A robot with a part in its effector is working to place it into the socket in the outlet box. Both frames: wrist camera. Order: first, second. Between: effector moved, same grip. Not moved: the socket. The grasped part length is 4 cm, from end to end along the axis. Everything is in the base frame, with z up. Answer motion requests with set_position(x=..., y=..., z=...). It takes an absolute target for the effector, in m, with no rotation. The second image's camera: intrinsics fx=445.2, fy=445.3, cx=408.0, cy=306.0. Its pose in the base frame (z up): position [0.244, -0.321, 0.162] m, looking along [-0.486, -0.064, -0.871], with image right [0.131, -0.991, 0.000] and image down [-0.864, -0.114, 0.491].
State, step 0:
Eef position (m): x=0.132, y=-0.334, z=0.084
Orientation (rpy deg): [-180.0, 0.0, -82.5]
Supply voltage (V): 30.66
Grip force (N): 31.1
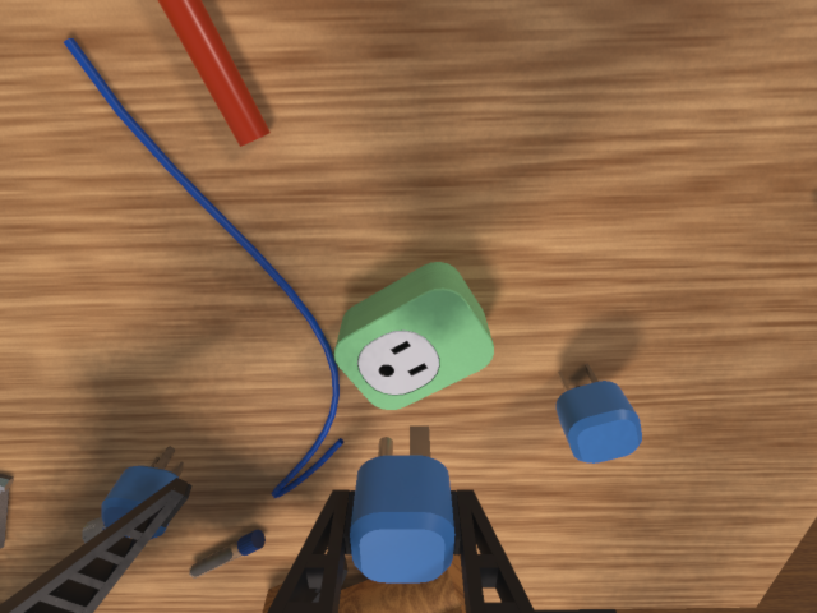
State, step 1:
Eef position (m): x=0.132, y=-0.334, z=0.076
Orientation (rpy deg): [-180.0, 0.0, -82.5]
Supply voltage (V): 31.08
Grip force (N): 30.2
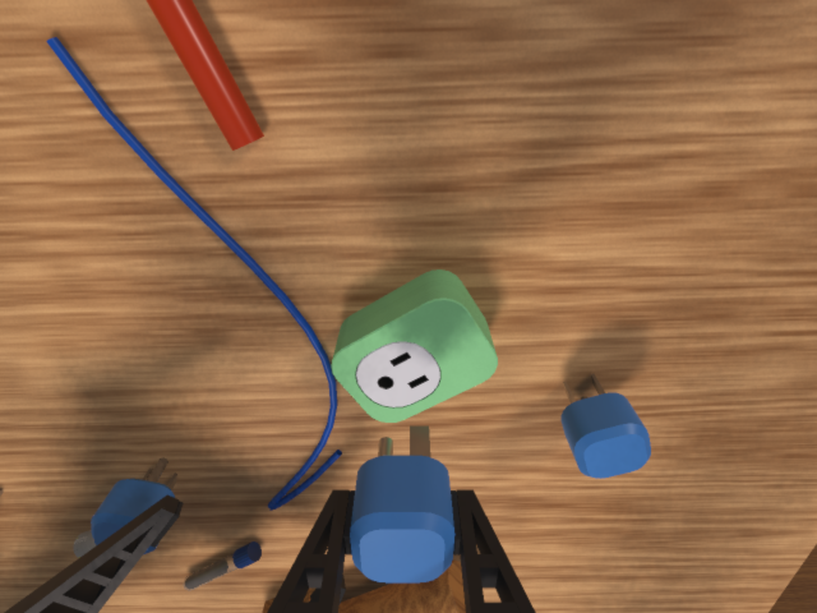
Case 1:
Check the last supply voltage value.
31.08 V

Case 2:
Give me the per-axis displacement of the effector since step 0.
x=0.000, y=0.000, z=-0.008

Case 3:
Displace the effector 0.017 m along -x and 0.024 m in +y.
set_position(x=0.115, y=-0.310, z=0.076)
